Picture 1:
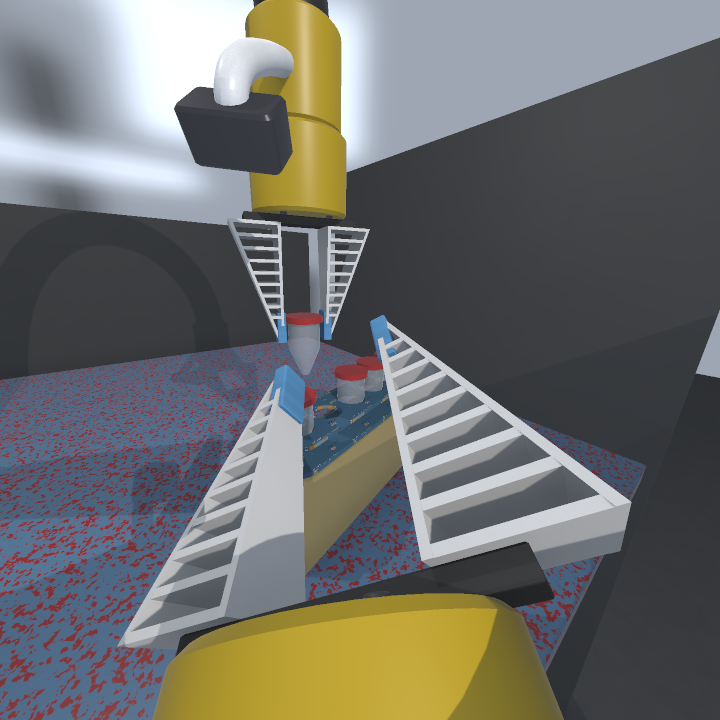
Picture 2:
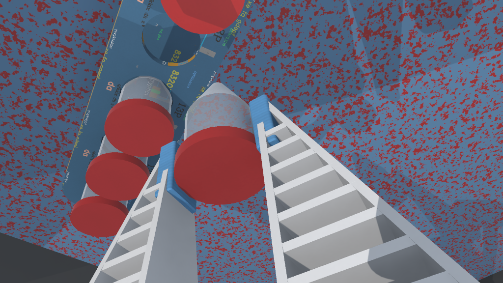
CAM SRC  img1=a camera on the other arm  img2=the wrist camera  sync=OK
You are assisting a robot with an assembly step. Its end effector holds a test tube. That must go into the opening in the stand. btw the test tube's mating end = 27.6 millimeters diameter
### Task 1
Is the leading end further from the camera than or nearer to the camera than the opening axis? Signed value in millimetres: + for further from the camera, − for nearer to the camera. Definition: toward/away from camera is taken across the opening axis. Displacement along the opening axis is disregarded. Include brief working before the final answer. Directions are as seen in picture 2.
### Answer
Picture 2: leading end at (217, 88), opening at (171, 41)
Picture 1: leading end at (305, 373), opening at (326, 411)
Let g be the gap along the axis, d the offset away from picture 2's camera, and s the offset to the right in picture 2
s ≈ 22.5 mm
In picture 2 it looks 16.7 mm out along the axis: 0.43 g + 0.89 d - 0.12 s = 16.7
In picture 1 it looks 34.8 mm out along the axis: 0.89 g + 0.43 d + 0.15 s = 34.8
Solving: g = 32.3 mm, d = 6.2 mm
Answer: 6.2
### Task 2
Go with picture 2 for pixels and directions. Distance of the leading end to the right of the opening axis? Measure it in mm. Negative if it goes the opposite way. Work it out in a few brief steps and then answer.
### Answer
Leading end at (217, 88), opening at (171, 41)
Gap along the axis ≈ 32.4 mm
Pushed straight in, it lands at (215, 55)
Its miss has a component of 44.5 px to the right
Scale that way ≈ 1.98 px/mm
Offset = 44.5 / 1.98 = 22.5 mm
Answer: 22.5
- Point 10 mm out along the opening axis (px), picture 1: (326, 401)
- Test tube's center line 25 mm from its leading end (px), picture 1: (304, 347)
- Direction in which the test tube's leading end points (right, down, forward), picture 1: [-0.02, 0.95, 0.30]
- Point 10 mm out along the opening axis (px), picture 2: (170, 50)
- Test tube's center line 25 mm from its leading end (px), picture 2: (219, 122)
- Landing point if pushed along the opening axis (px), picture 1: (306, 405)
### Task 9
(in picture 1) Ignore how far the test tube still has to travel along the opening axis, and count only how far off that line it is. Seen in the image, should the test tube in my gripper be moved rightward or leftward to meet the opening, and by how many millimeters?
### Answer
Rightward, 18.7 mm
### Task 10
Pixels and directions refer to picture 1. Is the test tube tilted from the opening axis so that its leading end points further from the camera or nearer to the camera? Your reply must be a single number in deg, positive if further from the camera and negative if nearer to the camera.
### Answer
0
